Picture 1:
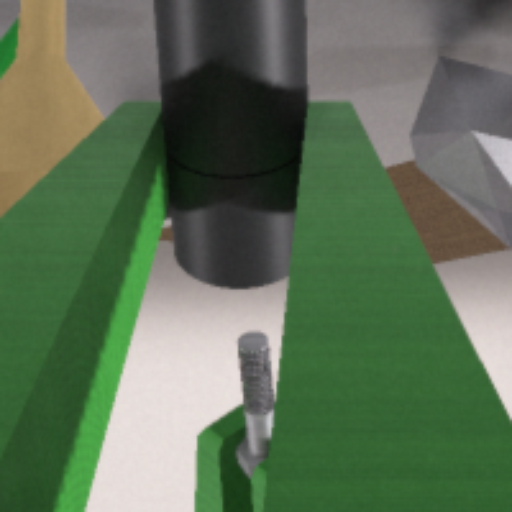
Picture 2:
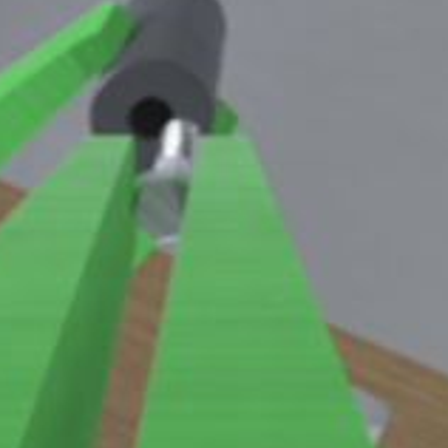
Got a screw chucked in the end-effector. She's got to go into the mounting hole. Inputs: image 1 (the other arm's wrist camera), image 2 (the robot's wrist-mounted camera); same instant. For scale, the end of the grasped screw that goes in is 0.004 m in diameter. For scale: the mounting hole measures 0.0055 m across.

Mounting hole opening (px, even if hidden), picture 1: (242, 249)
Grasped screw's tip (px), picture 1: (252, 340)
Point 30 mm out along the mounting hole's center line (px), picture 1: (254, 446)
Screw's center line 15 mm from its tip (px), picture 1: (261, 427)
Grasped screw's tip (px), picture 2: (181, 136)
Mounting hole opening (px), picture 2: (150, 119)
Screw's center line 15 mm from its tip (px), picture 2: (171, 185)
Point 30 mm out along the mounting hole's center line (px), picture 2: (125, 221)
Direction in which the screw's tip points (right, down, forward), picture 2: [0.03, -0.34, 0.94]
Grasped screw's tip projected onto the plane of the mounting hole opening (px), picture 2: (192, 79)
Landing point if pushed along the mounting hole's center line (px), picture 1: (246, 212)
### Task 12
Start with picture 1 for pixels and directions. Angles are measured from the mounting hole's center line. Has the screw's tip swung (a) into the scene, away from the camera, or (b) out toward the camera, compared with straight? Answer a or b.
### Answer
b
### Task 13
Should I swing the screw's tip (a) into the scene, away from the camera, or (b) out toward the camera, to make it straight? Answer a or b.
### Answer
a
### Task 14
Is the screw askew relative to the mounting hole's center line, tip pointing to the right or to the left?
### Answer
Left
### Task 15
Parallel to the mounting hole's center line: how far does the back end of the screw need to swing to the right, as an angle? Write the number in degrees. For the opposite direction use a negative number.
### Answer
-2
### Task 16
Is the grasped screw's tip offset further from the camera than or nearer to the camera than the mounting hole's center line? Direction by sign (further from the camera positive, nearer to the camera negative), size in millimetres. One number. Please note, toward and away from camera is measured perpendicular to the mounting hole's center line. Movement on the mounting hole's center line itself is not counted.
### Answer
7.1
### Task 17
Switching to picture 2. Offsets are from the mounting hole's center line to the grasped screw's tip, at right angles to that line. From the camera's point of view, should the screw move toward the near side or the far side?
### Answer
Toward the far side.
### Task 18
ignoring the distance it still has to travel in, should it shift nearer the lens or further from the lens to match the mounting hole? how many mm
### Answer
further from the lens, 6.0 mm
